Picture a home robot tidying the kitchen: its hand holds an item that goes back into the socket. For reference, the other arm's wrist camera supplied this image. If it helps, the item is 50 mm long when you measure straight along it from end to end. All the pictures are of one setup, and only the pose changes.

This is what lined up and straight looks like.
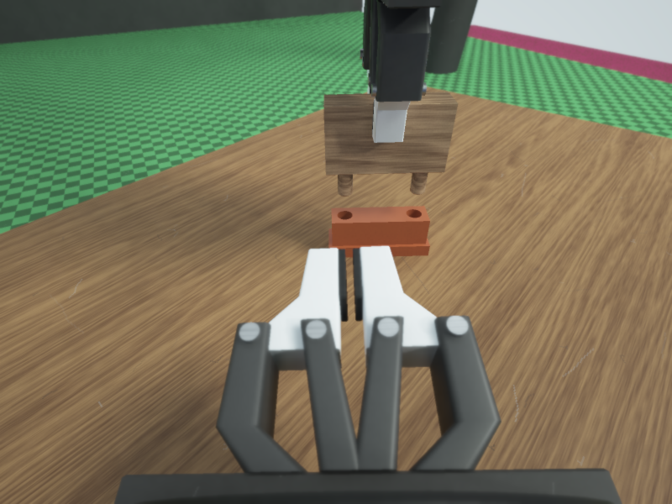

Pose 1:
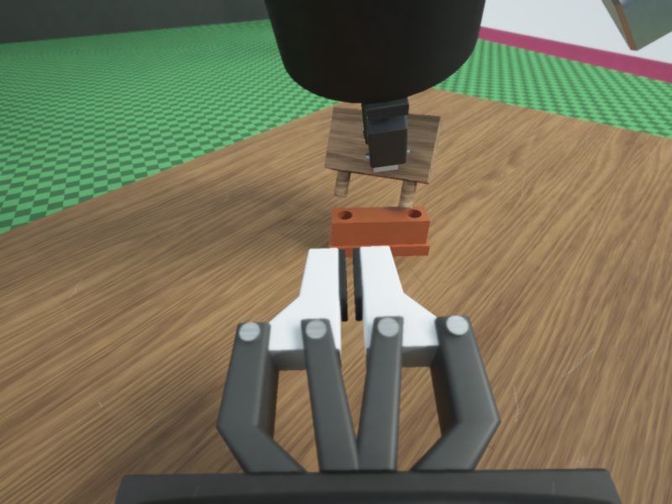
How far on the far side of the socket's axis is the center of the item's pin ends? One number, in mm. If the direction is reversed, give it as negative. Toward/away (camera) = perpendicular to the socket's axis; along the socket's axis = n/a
8.5

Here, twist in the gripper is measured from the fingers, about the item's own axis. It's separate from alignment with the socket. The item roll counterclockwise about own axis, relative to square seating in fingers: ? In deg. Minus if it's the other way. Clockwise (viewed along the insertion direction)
-36

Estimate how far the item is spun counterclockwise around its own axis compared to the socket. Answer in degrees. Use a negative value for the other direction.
-23

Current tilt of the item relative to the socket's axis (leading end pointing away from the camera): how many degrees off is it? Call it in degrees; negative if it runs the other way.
-31

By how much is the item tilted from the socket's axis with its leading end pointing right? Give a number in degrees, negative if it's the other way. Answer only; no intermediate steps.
-6
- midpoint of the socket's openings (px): (379, 214)
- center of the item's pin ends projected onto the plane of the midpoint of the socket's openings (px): (371, 205)

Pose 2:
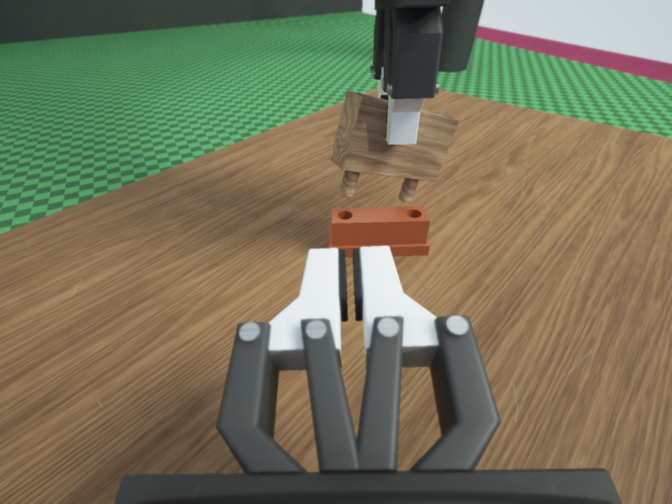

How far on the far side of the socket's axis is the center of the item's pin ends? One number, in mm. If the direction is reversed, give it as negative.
1.8

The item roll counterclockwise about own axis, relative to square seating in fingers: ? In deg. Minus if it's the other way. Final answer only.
22

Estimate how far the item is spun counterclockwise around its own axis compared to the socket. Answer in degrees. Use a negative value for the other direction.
22

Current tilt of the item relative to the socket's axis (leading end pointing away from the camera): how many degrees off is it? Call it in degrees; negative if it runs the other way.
-14

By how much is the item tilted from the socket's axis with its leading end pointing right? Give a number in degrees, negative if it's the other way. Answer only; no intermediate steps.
-13
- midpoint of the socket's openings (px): (379, 214)
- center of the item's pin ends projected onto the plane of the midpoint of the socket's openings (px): (375, 212)

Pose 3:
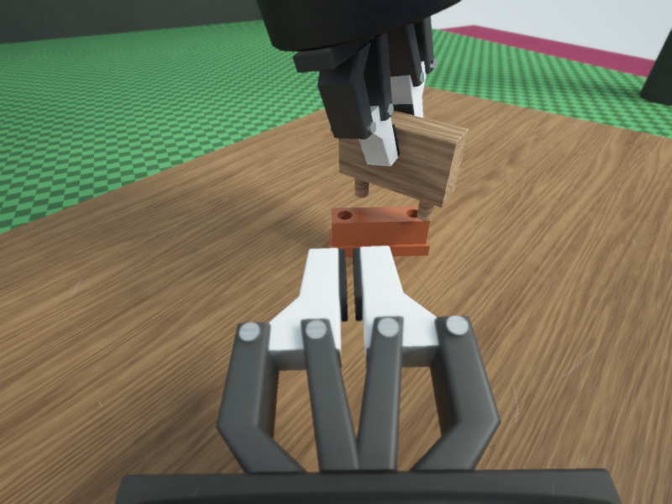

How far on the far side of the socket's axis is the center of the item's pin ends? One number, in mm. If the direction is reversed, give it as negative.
1.6

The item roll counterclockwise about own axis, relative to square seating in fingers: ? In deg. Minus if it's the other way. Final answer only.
-1

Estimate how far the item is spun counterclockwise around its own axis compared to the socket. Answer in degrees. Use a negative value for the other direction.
-35

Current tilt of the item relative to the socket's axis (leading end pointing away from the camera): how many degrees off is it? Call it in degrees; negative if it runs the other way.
4
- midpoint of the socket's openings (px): (379, 214)
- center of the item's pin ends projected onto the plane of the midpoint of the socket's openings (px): (390, 213)

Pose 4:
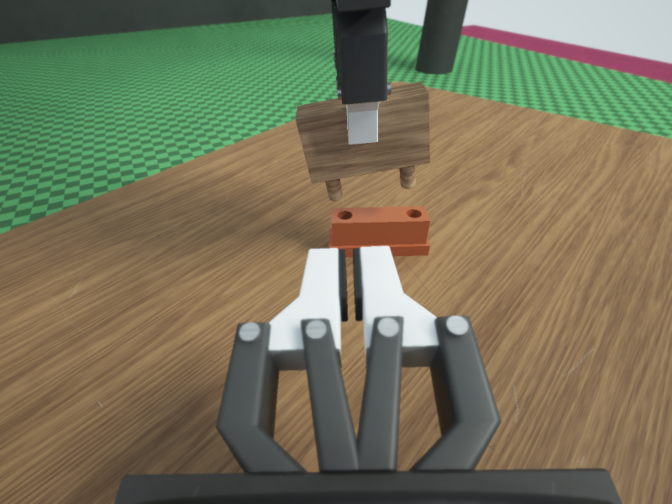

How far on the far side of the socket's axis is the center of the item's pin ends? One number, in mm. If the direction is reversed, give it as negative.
-0.8

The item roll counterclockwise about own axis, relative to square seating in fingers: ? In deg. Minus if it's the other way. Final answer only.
0

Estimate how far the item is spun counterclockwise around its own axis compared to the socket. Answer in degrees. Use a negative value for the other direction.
0

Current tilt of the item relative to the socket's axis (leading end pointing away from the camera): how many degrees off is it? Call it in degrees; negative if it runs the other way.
1

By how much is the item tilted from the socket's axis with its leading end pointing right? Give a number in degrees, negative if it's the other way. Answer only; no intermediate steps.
10
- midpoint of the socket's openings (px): (379, 214)
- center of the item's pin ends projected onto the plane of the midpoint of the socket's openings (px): (370, 214)

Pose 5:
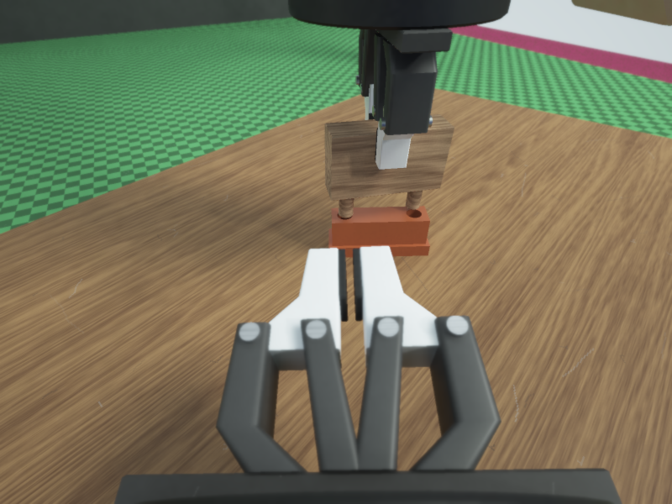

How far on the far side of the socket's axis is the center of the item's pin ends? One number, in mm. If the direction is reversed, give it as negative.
0.2

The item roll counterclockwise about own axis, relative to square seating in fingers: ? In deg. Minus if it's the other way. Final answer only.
6

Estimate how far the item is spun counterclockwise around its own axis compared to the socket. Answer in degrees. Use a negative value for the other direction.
11

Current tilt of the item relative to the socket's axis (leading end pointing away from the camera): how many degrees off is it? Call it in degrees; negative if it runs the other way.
2

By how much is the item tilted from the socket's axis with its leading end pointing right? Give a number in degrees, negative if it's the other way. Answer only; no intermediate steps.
-2
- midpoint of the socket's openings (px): (379, 214)
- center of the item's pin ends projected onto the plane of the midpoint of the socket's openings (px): (379, 214)

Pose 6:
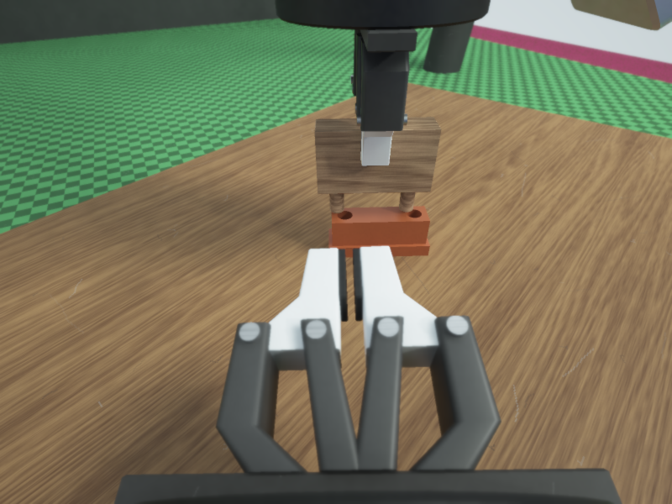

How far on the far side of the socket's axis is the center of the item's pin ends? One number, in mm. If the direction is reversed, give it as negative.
1.7

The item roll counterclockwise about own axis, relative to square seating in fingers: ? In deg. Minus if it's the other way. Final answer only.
0

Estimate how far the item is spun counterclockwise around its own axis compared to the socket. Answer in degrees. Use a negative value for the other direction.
-1

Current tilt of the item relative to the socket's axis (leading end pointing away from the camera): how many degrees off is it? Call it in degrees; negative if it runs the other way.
0

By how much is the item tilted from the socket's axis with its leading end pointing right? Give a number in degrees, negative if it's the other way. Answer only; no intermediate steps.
0
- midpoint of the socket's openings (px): (379, 214)
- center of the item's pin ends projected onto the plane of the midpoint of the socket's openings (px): (371, 212)

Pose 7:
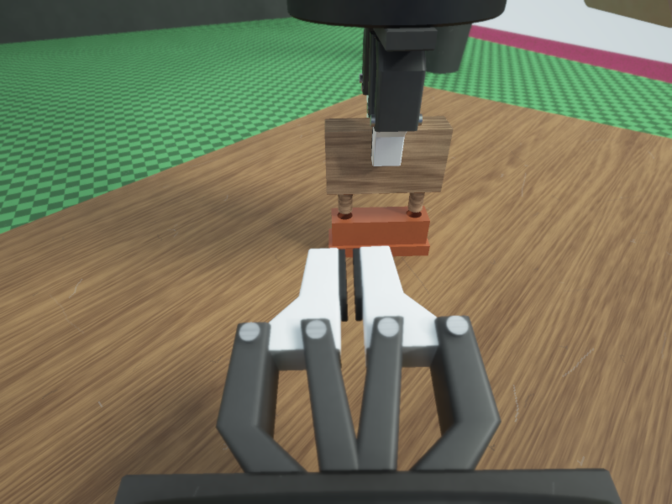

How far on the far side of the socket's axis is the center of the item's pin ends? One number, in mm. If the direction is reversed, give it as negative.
0.0

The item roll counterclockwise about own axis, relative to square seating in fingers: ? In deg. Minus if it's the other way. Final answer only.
0

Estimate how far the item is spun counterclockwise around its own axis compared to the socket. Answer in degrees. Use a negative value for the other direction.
0

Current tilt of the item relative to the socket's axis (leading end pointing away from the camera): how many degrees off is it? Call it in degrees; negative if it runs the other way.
0

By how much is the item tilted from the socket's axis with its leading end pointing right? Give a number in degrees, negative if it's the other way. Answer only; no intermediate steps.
0
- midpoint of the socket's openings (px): (379, 214)
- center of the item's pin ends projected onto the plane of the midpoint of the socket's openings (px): (379, 214)
